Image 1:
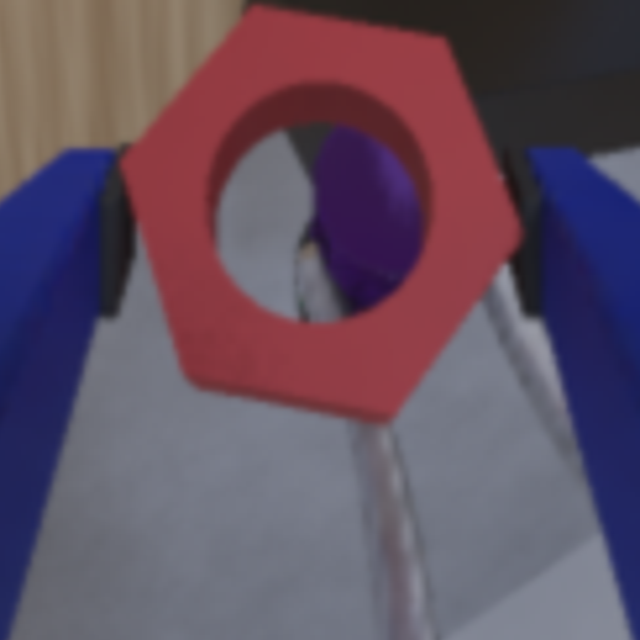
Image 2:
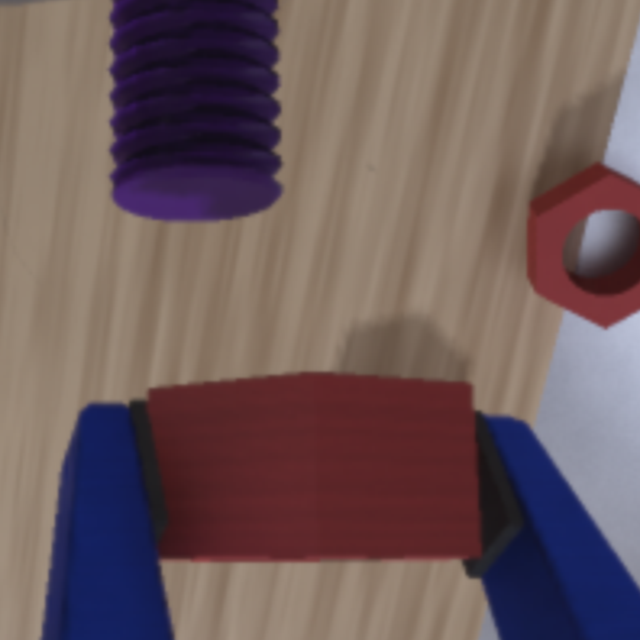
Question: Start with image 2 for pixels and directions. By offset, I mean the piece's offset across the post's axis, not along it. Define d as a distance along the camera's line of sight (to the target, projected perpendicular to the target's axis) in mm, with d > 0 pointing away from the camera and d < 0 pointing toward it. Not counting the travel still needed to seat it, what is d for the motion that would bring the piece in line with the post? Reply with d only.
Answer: 4.7

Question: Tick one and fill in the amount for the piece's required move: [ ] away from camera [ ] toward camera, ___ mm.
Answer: Away from camera, 4.7 mm

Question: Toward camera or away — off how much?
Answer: 4.7 mm toward the camera.

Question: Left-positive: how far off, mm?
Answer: -11.3 mm

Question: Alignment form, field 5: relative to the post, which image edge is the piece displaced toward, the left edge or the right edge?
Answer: Right edge

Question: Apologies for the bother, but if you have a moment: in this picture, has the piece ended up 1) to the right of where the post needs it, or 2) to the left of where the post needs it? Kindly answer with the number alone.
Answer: 1
